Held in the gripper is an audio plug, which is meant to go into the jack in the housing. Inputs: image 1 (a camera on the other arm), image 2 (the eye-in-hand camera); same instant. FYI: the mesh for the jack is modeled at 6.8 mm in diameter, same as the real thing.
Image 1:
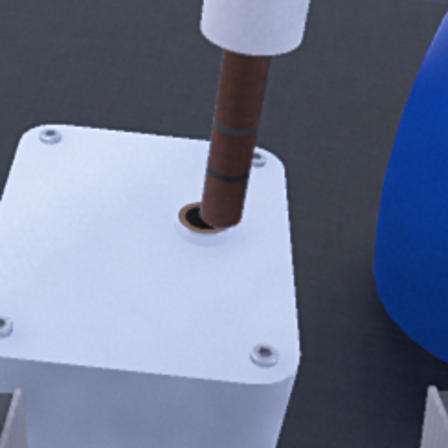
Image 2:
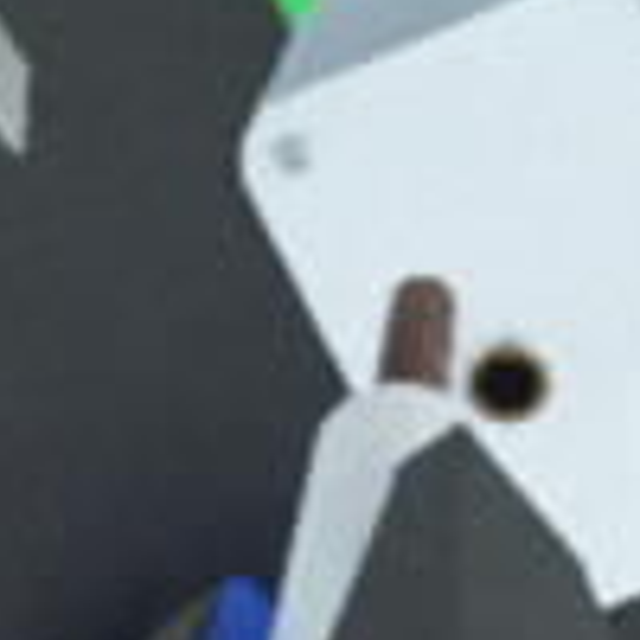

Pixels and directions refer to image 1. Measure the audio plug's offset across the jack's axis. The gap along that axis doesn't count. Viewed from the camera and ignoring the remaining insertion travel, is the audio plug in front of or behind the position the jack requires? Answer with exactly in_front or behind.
in_front

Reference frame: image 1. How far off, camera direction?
15.7 mm too close to the camera.

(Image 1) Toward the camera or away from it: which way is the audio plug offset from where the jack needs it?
Toward

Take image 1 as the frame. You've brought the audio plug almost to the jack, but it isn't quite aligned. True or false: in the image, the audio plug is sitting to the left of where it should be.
False
